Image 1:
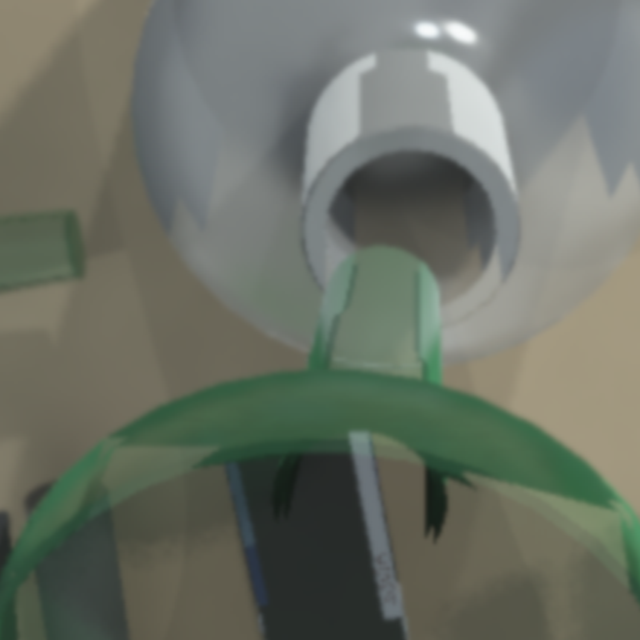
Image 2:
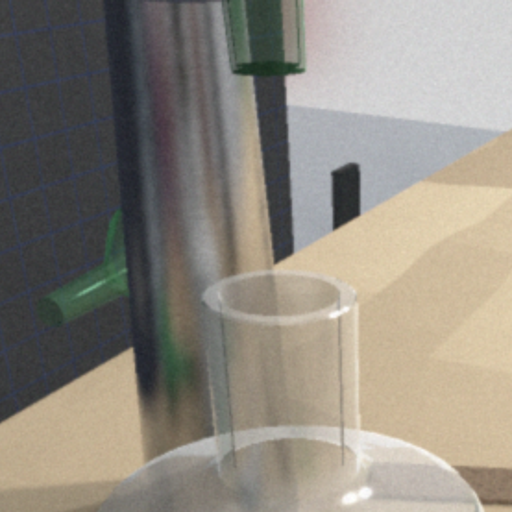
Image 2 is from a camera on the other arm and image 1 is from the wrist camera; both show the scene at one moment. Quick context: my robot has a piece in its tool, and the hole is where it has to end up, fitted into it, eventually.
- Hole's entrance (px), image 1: [411, 232]
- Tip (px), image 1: [382, 300]
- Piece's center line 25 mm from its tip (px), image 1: [370, 408]
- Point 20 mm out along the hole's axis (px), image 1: [414, 300]
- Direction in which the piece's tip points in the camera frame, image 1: [0.03, -0.43, 0.90]
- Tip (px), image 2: [268, 71]
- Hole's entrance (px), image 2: [279, 294]
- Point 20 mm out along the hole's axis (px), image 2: [272, 163]
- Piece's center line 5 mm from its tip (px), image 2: [265, 33]
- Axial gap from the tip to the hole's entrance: 31.6 mm
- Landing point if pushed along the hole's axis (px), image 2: [281, 281]
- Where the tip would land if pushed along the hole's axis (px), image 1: [380, 191]
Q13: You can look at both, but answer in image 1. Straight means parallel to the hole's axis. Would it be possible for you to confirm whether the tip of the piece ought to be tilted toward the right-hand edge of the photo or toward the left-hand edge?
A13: It ought to be tilted toward the left-hand edge.
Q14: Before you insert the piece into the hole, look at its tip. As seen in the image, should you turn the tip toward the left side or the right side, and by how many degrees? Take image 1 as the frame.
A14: The left side, 3 degrees
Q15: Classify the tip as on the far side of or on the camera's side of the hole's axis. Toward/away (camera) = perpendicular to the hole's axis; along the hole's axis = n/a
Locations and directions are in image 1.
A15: Camera's side
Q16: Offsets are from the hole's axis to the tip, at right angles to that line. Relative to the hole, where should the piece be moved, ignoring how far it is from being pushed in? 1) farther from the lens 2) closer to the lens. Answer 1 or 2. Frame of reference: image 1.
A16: 1
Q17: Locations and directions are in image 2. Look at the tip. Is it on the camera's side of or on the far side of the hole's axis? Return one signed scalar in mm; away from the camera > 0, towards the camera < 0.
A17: 5.8
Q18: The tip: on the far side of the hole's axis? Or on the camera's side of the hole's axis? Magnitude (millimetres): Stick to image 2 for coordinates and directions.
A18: 5.8 mm to the far side
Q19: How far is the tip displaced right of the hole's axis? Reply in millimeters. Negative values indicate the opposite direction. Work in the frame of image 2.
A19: 0.3
